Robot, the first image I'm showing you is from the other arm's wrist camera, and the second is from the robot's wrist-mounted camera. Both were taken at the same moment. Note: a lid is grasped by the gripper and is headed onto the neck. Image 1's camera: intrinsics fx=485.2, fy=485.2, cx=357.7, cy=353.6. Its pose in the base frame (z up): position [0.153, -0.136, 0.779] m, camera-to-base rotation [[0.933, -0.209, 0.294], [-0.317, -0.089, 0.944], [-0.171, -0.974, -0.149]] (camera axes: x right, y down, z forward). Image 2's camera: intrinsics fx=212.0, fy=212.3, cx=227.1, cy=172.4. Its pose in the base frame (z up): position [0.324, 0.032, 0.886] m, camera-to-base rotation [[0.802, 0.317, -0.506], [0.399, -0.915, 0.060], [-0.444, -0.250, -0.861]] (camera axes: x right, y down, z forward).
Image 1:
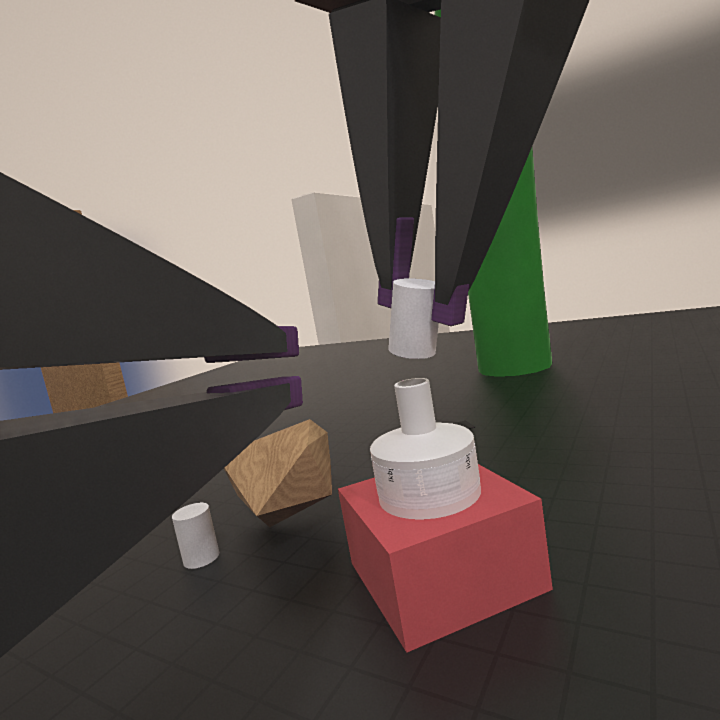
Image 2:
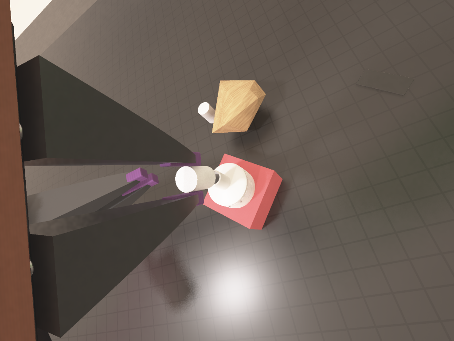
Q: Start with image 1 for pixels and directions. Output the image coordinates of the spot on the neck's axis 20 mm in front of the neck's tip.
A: (403, 331)
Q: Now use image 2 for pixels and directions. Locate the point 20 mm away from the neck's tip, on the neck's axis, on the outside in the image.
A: (200, 171)
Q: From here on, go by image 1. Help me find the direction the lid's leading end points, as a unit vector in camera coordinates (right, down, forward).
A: [-0.05, 0.94, 0.34]
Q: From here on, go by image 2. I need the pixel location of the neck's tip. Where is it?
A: (213, 177)
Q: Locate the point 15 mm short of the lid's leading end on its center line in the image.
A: (195, 178)
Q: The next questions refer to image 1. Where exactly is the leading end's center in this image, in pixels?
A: (411, 351)
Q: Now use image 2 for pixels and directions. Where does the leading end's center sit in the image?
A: (205, 177)
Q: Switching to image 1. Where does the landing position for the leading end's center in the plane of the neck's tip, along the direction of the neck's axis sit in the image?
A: (416, 382)
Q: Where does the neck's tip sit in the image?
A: (411, 382)
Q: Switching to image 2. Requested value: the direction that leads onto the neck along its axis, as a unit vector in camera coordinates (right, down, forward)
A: [0.44, 0.25, 0.86]
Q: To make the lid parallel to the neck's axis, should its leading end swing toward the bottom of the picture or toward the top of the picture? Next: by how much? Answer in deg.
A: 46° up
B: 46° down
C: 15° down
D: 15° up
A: C
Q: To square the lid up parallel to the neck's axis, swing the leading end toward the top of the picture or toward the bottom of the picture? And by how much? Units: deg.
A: Down, 15°
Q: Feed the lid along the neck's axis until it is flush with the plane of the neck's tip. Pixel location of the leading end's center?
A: (213, 180)
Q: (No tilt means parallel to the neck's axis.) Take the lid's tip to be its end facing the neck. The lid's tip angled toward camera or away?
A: away
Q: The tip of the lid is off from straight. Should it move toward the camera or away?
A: toward
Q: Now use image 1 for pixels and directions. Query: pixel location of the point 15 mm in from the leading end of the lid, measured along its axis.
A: (415, 313)
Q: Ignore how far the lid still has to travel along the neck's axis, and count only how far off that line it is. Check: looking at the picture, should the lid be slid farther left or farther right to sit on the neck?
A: Farther left
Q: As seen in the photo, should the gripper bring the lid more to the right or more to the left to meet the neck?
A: It should bring it more to the left.
